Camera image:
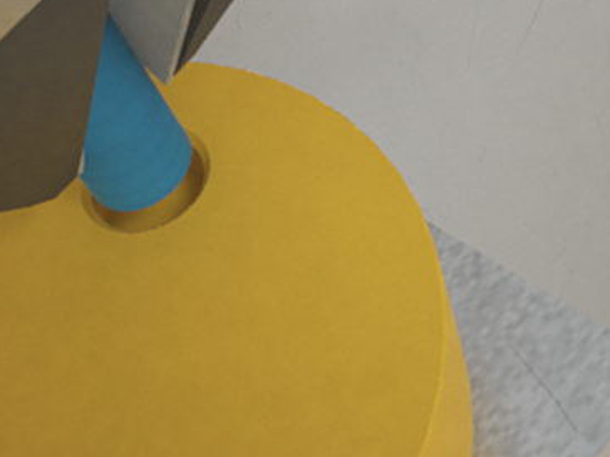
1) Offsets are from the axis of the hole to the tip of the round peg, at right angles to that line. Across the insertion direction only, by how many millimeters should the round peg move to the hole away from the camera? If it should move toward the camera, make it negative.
+0.8 mm

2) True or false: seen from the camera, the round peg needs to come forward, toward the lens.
False

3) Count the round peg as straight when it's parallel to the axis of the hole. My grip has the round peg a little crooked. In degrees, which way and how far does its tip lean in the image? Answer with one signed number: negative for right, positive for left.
-5.3°

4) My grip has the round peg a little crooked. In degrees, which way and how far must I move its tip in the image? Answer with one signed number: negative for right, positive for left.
5.3°
